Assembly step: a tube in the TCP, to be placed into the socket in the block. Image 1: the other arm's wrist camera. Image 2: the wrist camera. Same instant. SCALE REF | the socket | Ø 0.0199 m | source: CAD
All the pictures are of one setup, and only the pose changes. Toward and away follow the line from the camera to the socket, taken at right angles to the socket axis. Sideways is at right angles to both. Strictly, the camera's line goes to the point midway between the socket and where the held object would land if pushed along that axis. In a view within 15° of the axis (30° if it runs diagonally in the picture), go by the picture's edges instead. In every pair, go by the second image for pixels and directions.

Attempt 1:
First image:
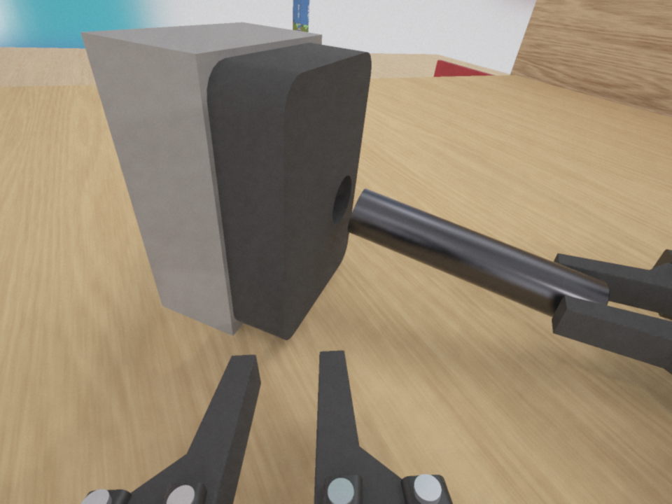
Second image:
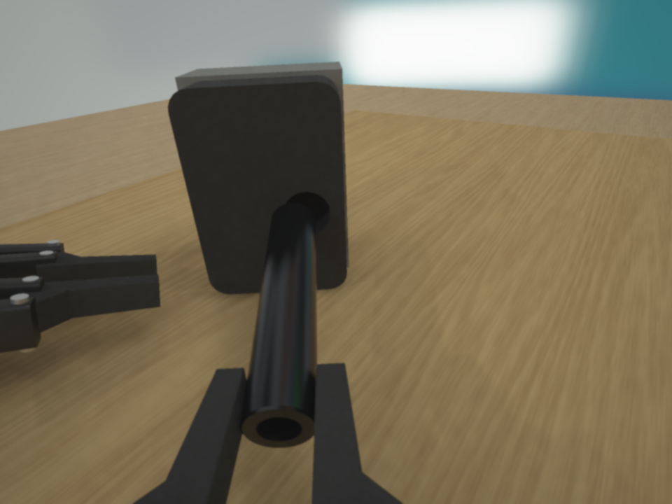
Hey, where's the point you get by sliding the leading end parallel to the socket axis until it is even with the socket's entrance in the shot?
[294, 213]

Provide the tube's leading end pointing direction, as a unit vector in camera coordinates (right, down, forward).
[-0.05, -0.60, 0.80]

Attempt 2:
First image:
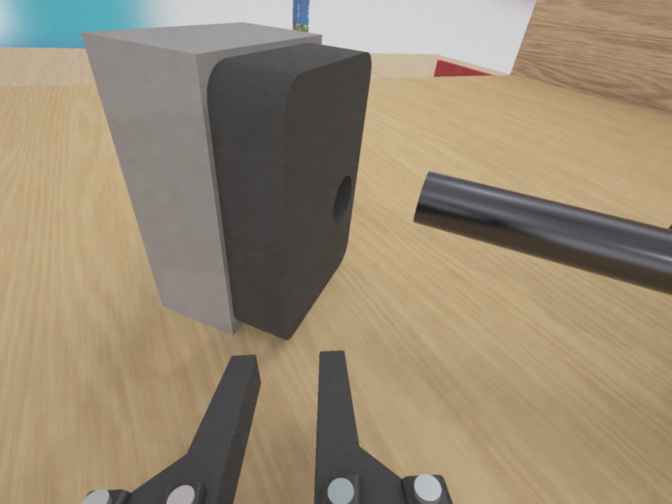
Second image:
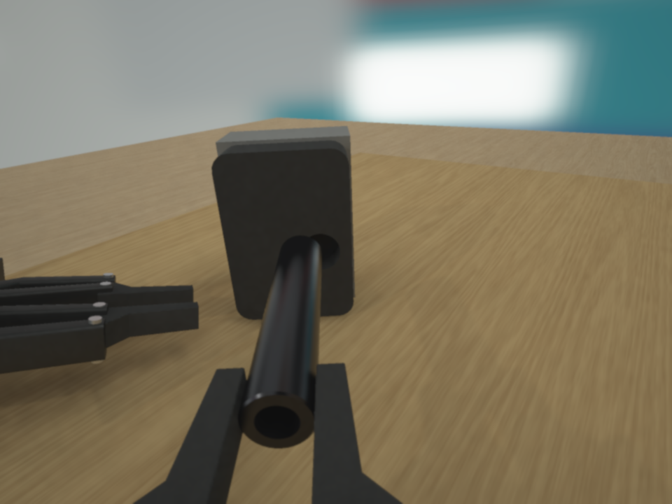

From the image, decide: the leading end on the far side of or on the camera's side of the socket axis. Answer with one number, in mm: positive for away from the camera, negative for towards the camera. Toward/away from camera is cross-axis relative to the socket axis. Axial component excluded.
-12.2

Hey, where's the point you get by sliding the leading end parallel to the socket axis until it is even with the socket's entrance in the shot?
[304, 228]

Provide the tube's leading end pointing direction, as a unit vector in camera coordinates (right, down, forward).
[-0.02, -0.43, 0.90]

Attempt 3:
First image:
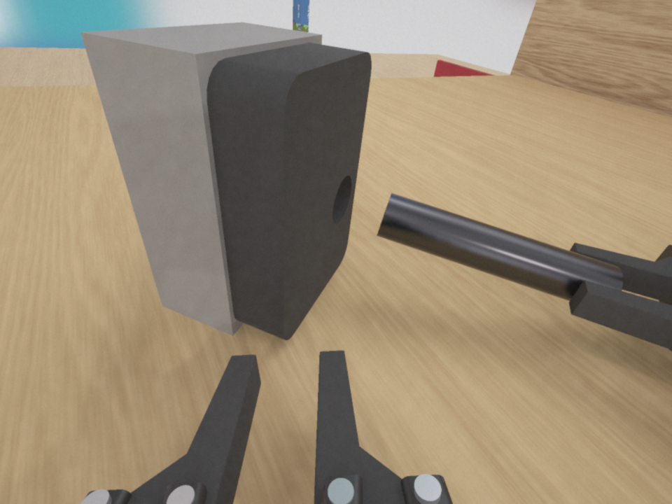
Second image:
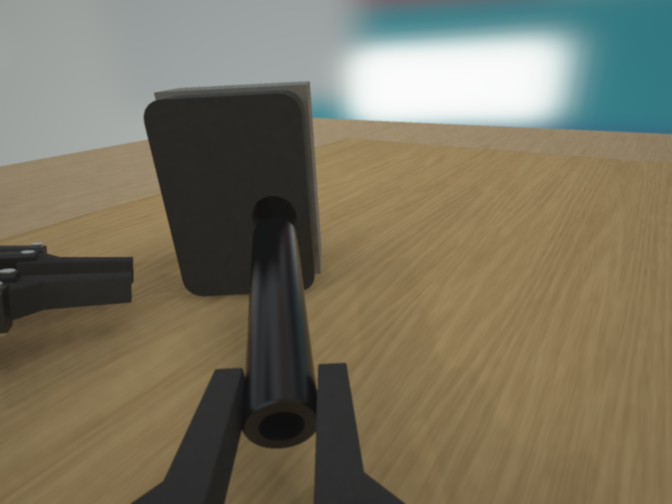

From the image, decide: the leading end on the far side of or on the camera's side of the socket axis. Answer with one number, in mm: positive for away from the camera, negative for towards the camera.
1.3

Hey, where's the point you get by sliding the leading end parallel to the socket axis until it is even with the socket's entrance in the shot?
[279, 221]

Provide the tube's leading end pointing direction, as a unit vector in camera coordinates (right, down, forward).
[-0.15, -0.53, 0.84]

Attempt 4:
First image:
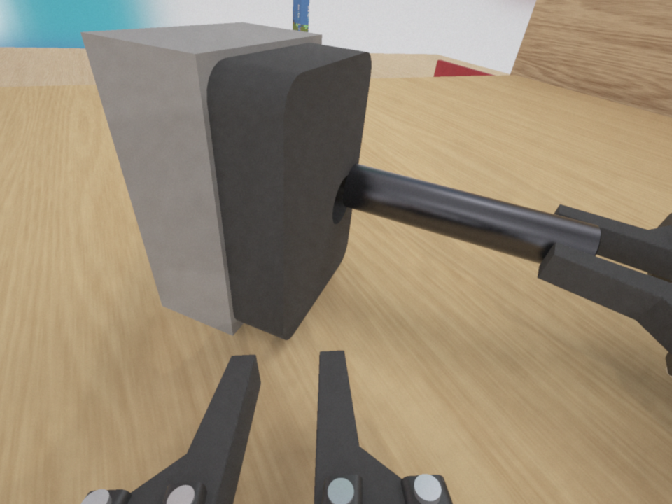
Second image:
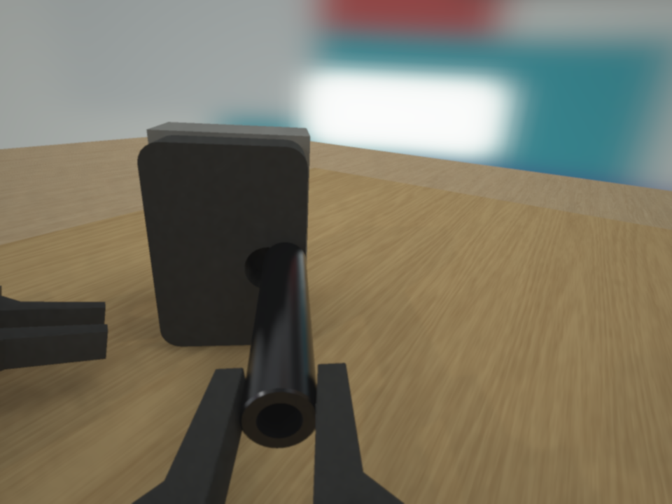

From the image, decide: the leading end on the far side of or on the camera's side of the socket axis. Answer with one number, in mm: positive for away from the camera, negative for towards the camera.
-3.9

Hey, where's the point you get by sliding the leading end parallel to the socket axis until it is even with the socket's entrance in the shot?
[285, 261]

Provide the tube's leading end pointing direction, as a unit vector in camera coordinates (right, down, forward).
[-0.10, -0.39, 0.92]

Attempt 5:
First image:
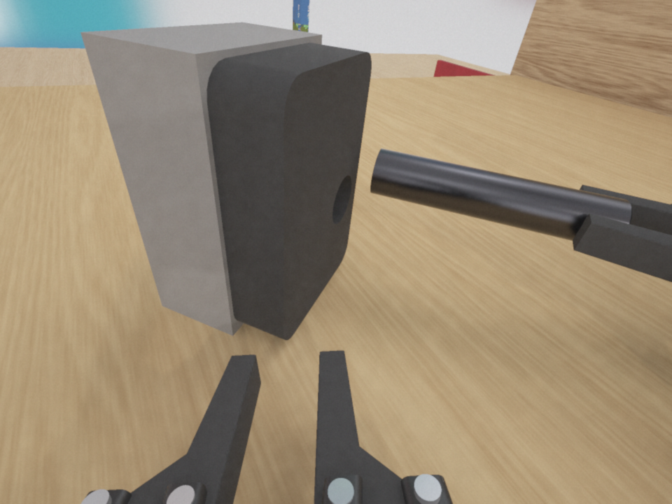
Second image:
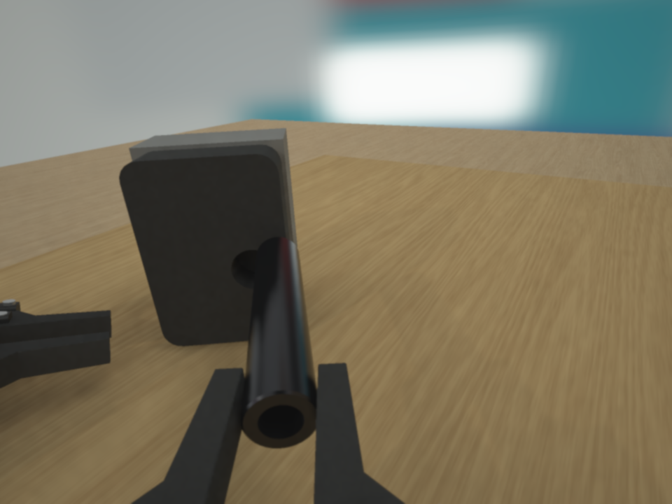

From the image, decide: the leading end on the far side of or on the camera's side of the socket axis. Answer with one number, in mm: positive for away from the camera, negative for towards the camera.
-13.0

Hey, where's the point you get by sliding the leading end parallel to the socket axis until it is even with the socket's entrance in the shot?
[279, 247]

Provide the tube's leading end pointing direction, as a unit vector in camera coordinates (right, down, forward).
[-0.14, -0.42, 0.90]
